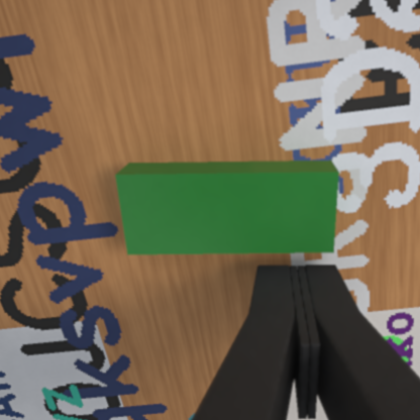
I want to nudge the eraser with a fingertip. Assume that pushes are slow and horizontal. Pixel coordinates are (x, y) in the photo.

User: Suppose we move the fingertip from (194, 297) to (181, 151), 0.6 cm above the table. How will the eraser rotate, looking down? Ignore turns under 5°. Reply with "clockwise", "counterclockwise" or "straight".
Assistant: clockwise
